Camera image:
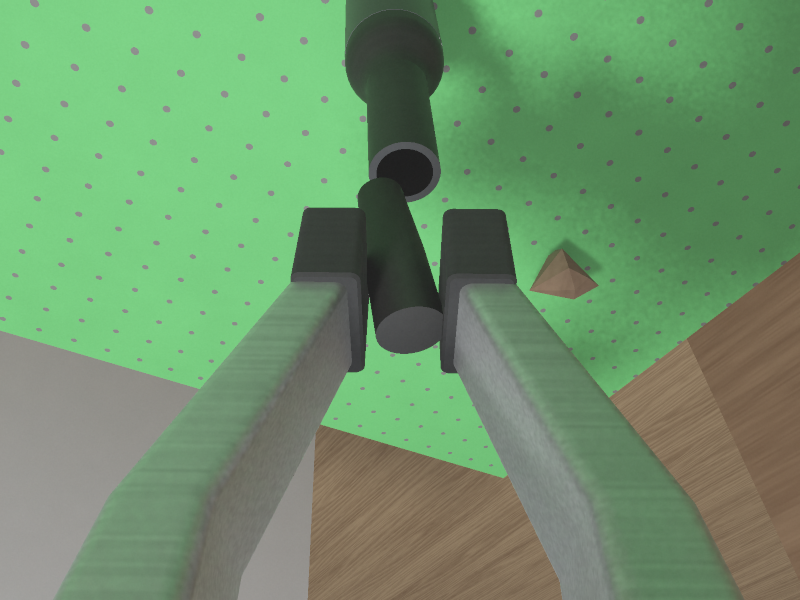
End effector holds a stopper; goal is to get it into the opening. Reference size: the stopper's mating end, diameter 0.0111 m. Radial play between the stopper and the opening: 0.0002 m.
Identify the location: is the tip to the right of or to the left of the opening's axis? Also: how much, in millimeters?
5.2 mm left
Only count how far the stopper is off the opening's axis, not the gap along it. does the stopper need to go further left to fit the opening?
no
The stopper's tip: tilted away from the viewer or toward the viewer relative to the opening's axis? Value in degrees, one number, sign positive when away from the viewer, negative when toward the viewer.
-3
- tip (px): (380, 196)
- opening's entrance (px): (404, 173)
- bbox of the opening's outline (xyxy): [376, 149, 433, 196]
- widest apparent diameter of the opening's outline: 57 px
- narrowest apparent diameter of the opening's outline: 47 px
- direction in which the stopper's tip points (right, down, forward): [-0.17, -0.73, 0.66]
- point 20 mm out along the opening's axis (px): (410, 236)
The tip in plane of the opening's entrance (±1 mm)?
no
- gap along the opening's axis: 7.1 mm
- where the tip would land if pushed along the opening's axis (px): (379, 174)
